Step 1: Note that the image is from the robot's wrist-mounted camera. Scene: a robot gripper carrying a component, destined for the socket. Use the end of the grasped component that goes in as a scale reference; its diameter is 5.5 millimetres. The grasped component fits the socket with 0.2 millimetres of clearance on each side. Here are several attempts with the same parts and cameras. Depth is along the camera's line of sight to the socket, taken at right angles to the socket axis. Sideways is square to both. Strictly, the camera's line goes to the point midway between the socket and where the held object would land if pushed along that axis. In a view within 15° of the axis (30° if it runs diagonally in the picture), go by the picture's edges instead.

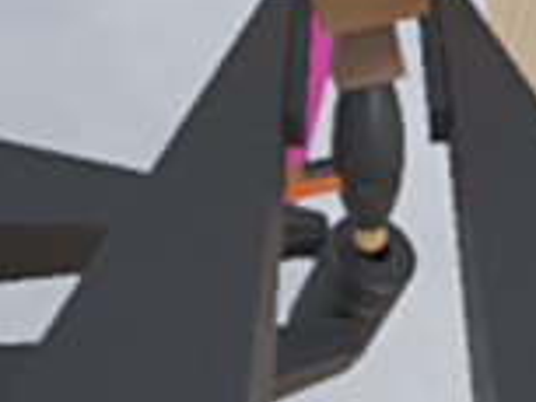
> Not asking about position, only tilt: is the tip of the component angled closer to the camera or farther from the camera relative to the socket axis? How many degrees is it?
farther, 10°
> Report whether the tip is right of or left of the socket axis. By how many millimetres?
left, 2 mm
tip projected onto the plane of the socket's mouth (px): (364, 244)

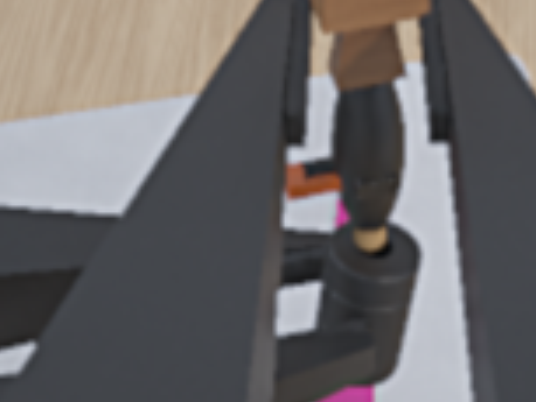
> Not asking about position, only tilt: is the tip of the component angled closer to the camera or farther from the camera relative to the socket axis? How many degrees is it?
farther, 14°
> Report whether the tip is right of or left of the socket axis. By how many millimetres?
left, 1 mm
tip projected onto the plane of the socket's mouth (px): (368, 240)

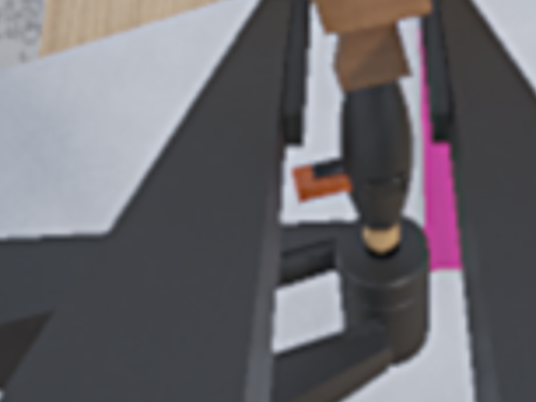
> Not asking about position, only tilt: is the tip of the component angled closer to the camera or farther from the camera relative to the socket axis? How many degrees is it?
0°
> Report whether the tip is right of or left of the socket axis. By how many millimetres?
0 mm
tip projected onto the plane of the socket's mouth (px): (382, 245)

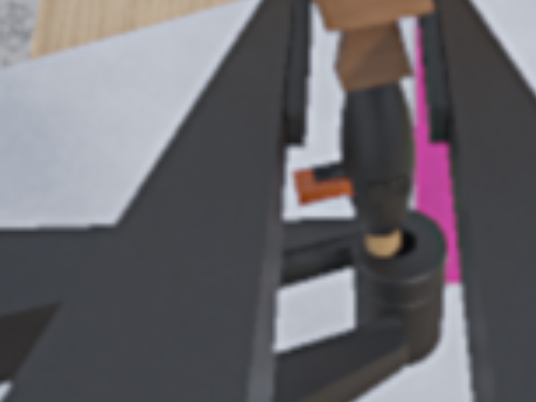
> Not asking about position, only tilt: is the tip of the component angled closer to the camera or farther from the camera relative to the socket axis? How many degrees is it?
0°
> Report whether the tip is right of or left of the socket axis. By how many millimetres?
left, 3 mm
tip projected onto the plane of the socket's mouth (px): (382, 243)

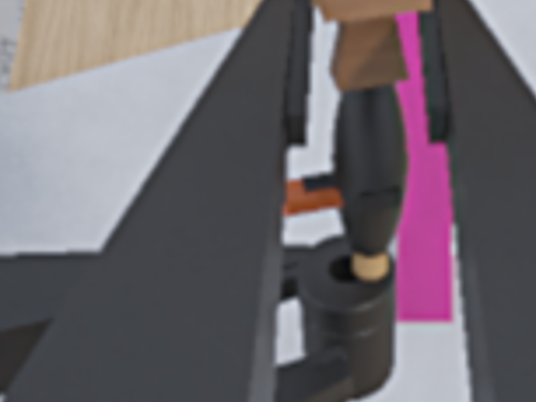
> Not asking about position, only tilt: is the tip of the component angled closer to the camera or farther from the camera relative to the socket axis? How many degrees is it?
closer, 4°
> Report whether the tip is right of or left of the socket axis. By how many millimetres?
right, 4 mm
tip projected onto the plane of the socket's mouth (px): (370, 267)

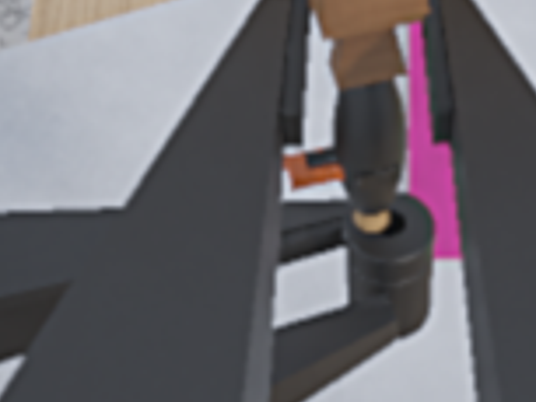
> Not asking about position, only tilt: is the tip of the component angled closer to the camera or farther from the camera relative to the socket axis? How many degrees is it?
farther, 5°
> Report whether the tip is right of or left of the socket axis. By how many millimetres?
left, 3 mm
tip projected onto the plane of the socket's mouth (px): (371, 229)

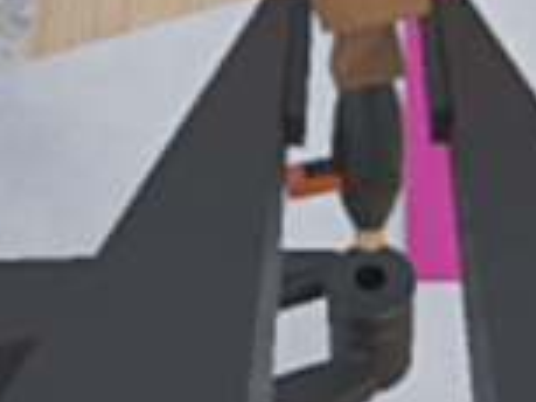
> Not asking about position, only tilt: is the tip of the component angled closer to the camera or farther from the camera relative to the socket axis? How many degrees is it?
0°
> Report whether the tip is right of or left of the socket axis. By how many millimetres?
0 mm
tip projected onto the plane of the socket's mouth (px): (370, 277)

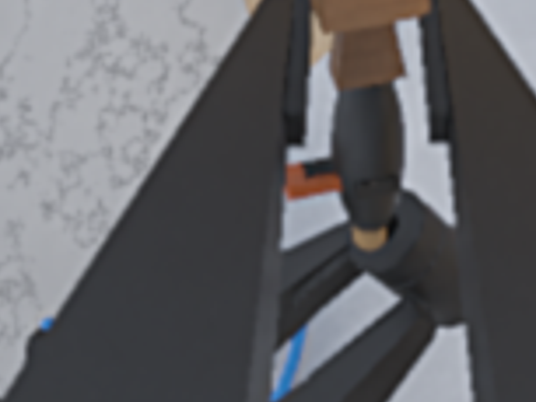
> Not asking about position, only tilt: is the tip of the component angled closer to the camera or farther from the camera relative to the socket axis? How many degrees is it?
farther, 20°
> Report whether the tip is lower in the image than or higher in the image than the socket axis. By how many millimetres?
lower, 3 mm
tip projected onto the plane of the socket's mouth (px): (385, 249)
